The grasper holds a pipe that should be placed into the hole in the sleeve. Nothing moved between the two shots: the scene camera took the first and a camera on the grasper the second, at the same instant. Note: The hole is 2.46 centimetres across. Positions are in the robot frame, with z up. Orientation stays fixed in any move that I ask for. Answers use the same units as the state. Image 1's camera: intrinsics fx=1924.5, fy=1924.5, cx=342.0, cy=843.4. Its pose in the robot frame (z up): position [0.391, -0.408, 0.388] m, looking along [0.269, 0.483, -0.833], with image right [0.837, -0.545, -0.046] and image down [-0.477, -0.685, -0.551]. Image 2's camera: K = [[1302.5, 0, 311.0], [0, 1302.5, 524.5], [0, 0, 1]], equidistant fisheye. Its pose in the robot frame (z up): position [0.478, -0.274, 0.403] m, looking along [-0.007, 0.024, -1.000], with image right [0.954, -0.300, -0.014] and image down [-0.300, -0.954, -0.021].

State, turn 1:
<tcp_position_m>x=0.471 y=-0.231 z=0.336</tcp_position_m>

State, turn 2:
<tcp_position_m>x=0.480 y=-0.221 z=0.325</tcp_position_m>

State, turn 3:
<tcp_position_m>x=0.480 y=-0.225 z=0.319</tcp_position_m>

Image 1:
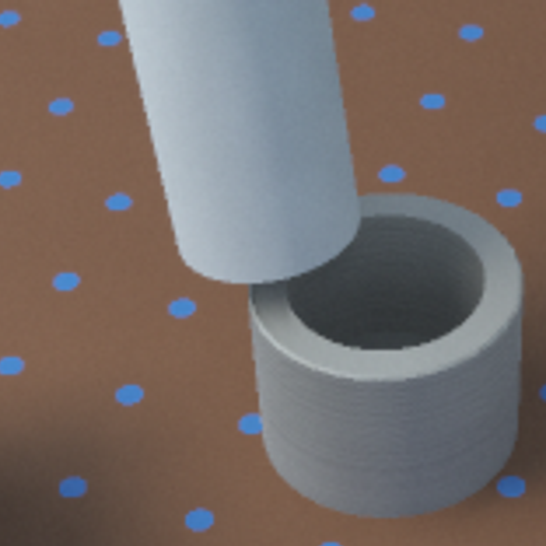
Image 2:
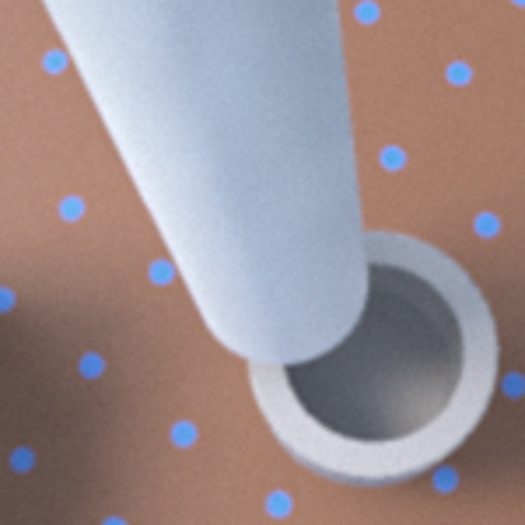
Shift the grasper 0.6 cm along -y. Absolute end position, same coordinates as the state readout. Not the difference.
x=0.480 y=-0.231 z=0.319

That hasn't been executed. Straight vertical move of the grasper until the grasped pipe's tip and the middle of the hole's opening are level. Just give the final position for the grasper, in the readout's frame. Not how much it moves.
x=0.480 y=-0.225 z=0.315

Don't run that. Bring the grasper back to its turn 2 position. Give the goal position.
x=0.480 y=-0.221 z=0.325
